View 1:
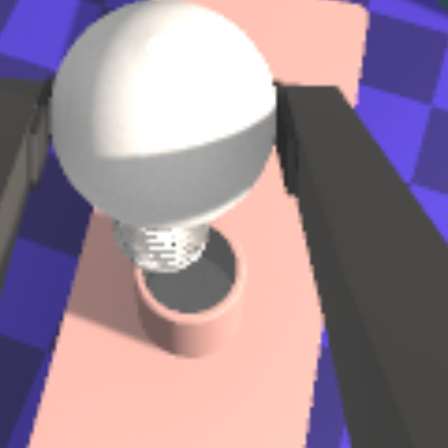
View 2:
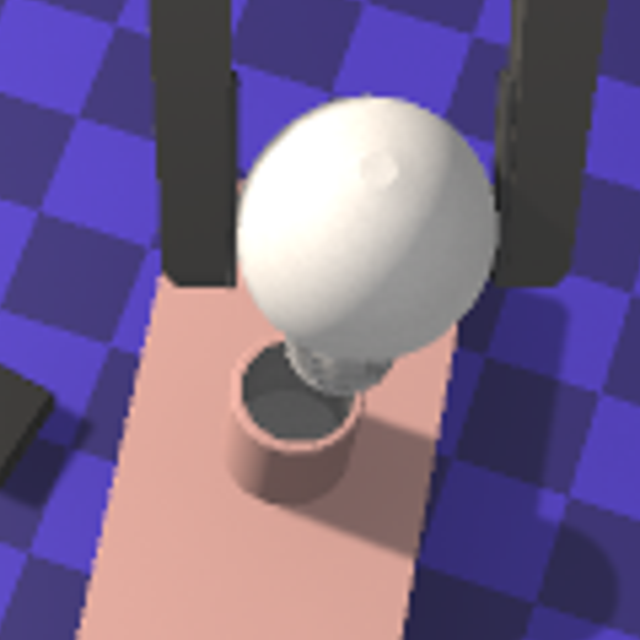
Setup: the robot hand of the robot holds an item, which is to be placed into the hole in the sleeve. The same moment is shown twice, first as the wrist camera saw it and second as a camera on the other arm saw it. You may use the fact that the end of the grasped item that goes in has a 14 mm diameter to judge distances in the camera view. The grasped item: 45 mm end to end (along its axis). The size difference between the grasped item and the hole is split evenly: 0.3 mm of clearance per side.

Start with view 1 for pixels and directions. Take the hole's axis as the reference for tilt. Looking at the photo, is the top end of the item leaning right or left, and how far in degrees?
Right, 2°
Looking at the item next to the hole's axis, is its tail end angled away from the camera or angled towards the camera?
away
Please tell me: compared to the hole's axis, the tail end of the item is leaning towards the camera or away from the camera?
away
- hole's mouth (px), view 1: (189, 266)
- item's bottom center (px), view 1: (161, 230)
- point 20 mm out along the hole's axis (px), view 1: (188, 212)
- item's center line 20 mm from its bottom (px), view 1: (162, 158)
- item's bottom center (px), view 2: (341, 344)
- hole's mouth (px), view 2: (298, 391)
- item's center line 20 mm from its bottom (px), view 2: (356, 273)
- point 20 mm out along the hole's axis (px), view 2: (315, 313)
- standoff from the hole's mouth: 12.9 mm
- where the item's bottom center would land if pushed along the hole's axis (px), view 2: (329, 393)
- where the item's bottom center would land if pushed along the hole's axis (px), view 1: (163, 264)
